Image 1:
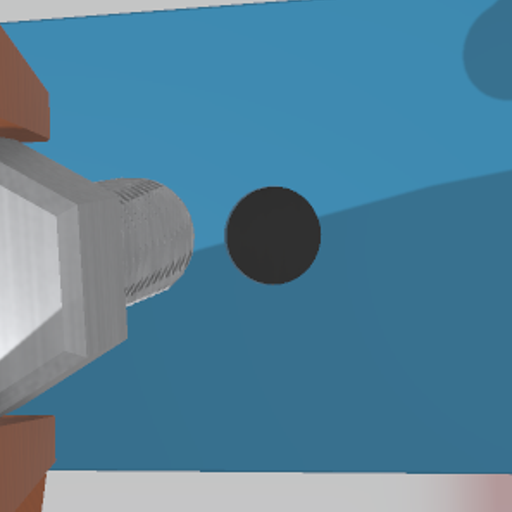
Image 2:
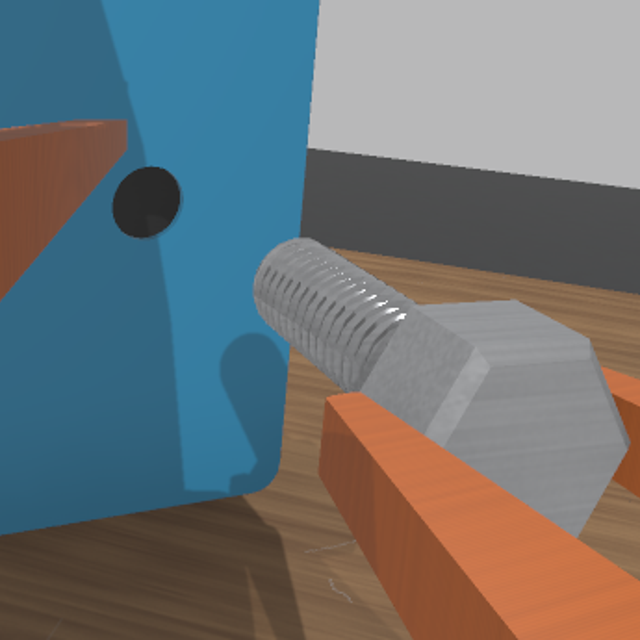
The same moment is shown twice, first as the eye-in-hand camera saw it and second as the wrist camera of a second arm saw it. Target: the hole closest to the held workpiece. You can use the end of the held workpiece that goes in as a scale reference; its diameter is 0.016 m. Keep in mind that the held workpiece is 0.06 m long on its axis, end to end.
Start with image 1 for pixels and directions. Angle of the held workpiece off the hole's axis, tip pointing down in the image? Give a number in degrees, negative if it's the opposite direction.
-4.9
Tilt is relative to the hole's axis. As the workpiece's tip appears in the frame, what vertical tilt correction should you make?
Tip tilted down
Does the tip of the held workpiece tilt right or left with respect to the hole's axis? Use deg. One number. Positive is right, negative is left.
1.2
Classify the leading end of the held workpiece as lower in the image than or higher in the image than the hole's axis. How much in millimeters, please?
lower, 1 mm
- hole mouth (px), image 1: [272, 235]
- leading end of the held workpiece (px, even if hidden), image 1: [139, 236]
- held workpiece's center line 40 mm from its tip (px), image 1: [29, 266]
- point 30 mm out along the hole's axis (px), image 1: [234, 234]
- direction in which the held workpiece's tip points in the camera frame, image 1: [0.30, -0.15, 0.94]
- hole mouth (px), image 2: [148, 203]
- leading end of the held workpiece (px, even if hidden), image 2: [295, 283]
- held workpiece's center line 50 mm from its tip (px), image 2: [475, 419]
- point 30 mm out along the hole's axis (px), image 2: [202, 243]
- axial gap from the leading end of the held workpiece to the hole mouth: 67 mm
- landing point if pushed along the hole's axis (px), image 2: [148, 183]
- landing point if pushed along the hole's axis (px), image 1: [245, 238]
